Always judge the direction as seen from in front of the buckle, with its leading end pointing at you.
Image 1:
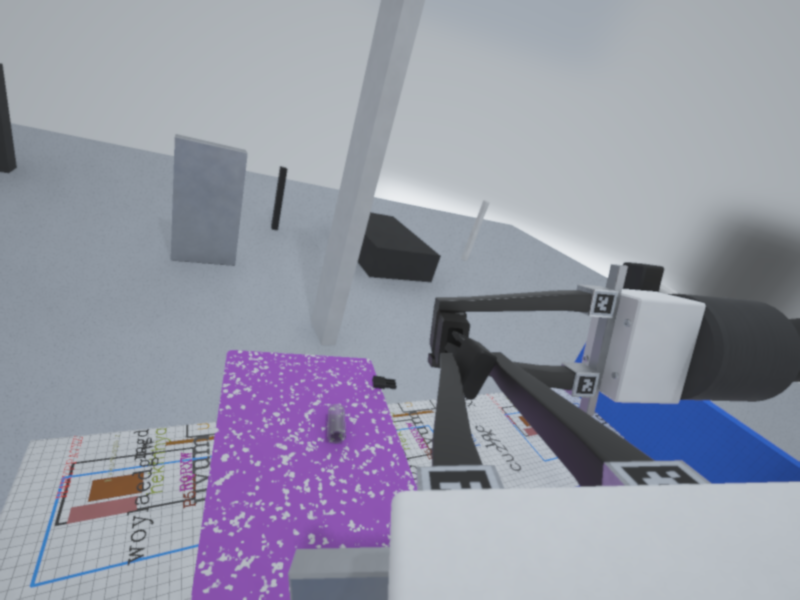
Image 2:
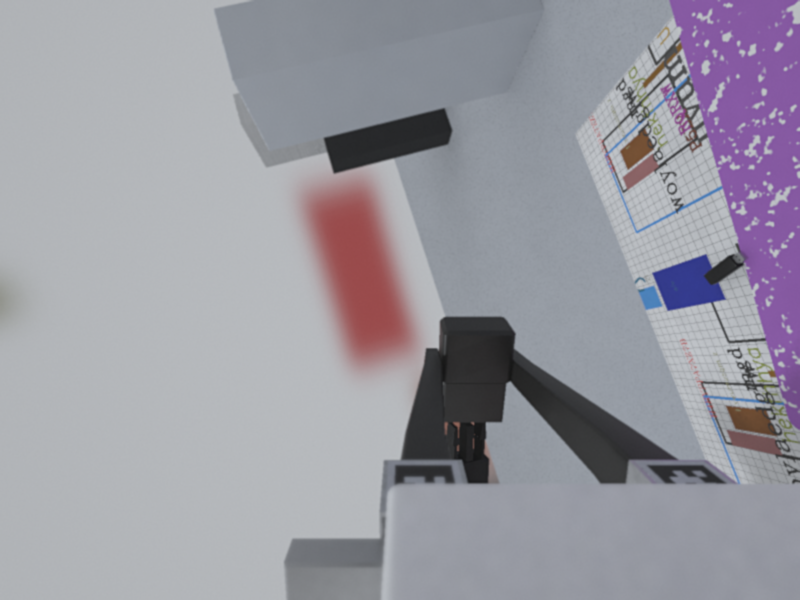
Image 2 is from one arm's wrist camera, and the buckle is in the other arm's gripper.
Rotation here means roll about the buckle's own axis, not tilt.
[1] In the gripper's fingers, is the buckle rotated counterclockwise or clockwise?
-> Counterclockwise
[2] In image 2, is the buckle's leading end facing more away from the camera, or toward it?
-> Toward
